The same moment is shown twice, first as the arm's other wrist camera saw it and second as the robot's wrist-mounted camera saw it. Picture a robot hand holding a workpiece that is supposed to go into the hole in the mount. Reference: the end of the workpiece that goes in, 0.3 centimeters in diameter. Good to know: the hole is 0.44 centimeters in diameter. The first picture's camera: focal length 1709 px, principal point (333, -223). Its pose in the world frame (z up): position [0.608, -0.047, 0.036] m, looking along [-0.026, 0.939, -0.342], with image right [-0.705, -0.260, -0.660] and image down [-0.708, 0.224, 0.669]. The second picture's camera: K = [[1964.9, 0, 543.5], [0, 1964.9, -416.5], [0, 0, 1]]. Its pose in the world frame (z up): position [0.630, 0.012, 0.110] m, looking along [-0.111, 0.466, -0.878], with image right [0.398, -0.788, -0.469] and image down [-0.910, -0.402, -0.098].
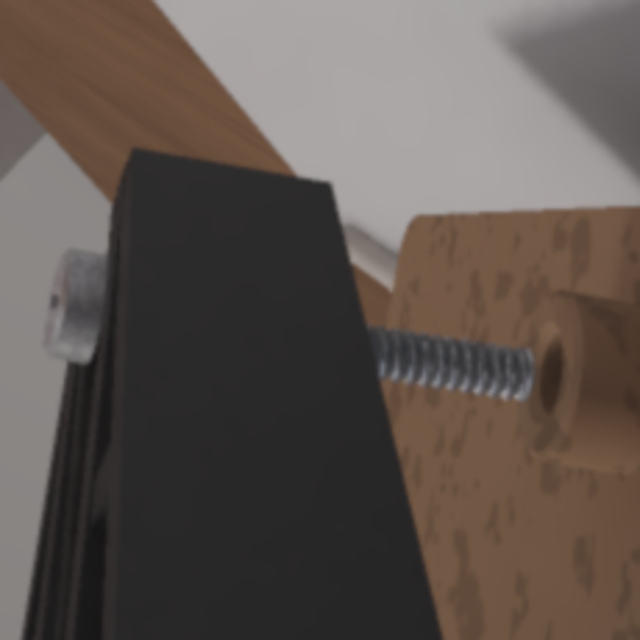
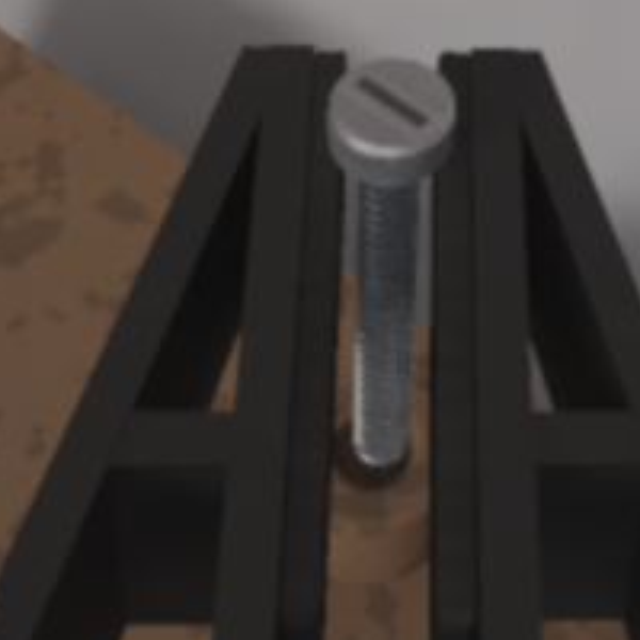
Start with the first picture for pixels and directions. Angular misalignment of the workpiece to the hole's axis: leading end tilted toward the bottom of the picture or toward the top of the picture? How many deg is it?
1° up

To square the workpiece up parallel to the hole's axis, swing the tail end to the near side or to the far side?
Far side

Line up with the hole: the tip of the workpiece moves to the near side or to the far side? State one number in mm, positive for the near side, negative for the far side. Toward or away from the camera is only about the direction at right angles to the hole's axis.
-0.9

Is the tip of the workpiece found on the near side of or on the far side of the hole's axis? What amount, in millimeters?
0.9 mm to the near side
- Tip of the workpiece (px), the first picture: (527, 375)
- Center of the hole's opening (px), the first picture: (544, 372)
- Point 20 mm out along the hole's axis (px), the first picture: (207, 309)
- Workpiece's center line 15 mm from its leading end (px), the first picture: (273, 336)
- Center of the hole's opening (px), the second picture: (371, 442)
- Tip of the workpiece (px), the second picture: (380, 441)
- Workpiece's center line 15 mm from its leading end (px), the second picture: (386, 268)
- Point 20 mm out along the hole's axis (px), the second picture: (376, 195)
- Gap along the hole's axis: 1.3 mm
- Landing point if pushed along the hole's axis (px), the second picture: (380, 456)
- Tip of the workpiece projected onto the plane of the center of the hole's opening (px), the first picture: (548, 379)

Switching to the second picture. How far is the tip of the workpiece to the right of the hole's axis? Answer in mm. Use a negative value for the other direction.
0.5
